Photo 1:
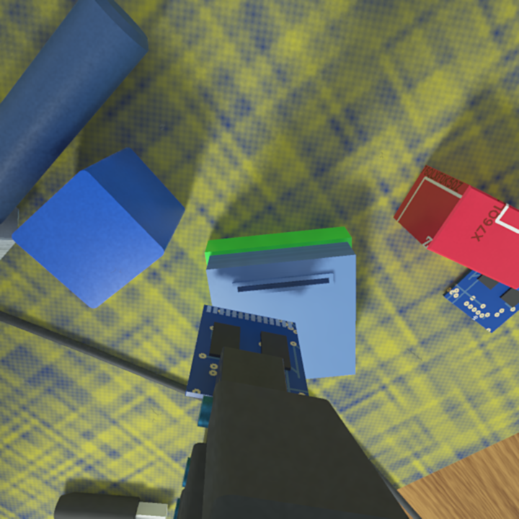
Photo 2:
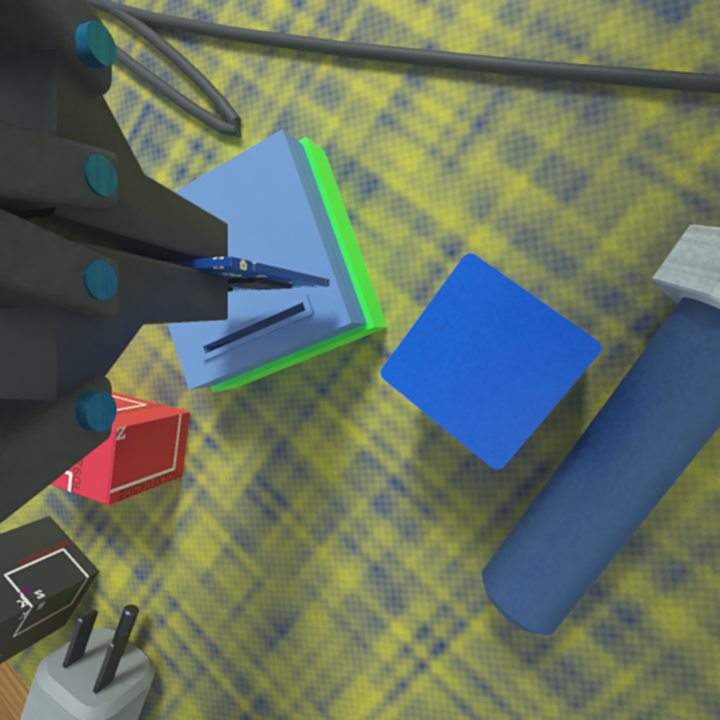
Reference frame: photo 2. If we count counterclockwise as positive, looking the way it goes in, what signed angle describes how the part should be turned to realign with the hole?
20°
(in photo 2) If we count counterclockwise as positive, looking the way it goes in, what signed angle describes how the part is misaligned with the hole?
-20°
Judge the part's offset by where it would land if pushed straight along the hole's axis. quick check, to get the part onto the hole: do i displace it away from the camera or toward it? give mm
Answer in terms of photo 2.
away from the camera, 8 mm
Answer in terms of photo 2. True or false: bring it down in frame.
True
